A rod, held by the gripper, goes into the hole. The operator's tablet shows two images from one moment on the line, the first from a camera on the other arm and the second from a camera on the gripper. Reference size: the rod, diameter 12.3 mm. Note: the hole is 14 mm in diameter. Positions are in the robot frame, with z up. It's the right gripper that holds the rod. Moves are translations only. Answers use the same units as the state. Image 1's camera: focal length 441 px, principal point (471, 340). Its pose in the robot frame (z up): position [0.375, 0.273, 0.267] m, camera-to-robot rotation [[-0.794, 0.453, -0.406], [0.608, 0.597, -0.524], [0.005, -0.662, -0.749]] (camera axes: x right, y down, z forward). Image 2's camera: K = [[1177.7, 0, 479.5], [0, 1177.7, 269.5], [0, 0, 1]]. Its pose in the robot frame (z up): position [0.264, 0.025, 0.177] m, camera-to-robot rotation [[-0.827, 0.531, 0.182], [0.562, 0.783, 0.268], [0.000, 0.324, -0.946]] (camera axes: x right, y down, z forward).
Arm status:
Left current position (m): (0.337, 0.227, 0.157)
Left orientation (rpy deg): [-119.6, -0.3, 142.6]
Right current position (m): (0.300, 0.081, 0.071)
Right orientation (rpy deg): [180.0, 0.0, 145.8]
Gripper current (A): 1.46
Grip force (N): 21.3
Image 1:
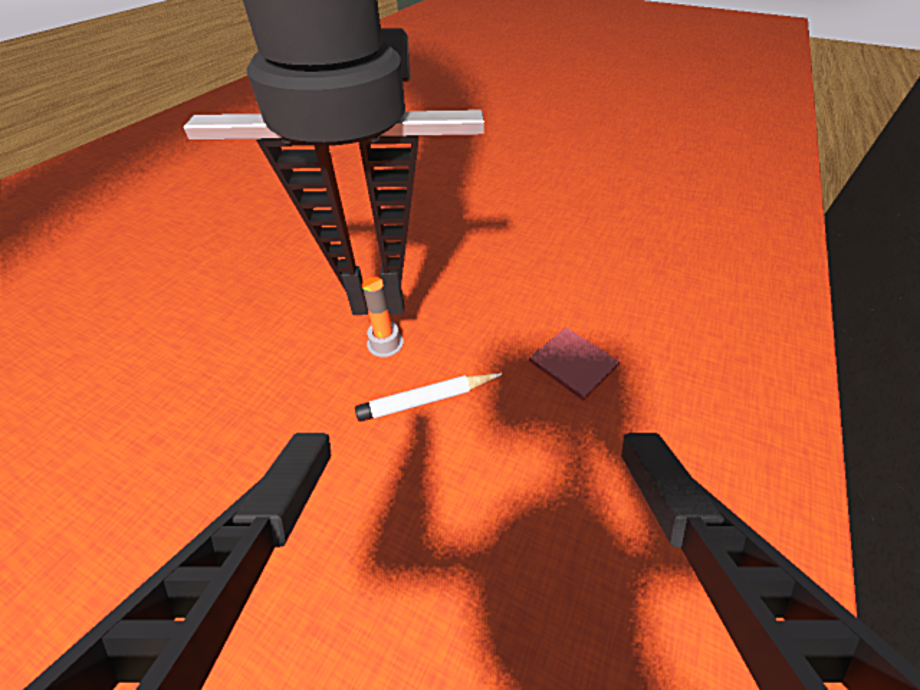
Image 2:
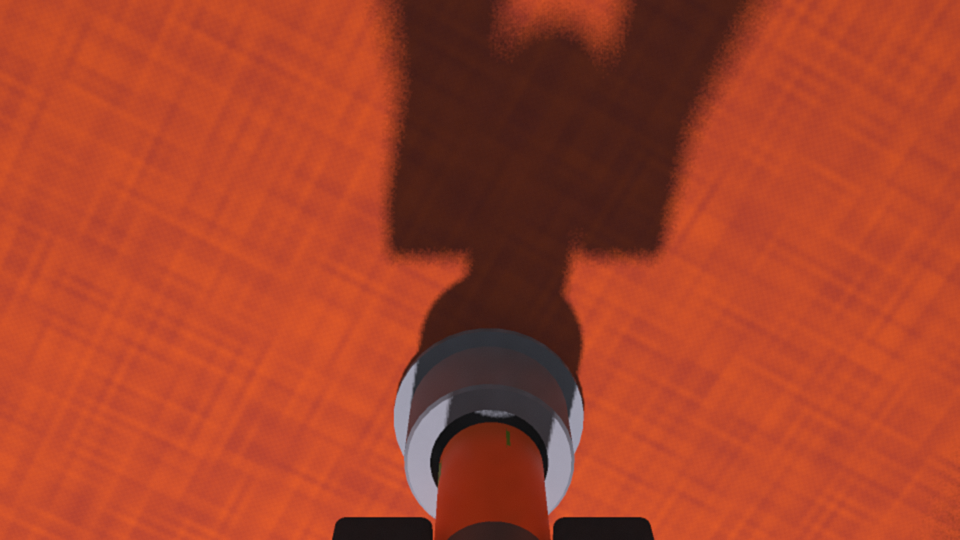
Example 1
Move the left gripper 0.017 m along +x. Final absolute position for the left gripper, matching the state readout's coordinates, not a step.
(0.354, 0.227, 0.157)
